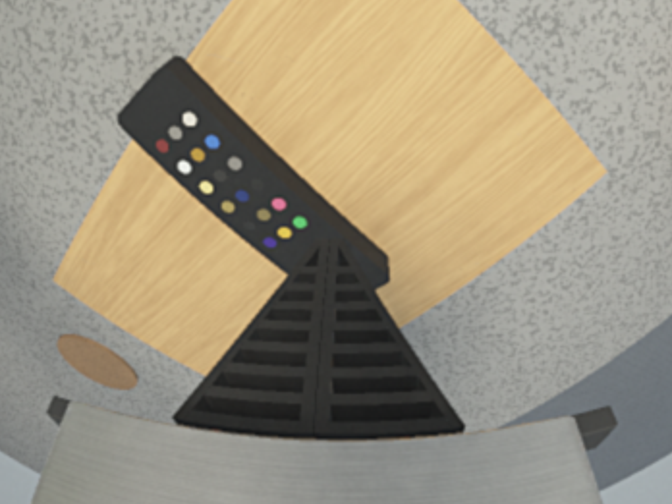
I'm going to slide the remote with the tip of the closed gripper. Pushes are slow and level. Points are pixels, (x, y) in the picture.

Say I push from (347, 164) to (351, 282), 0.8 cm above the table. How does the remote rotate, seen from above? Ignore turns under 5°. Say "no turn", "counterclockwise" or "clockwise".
clockwise
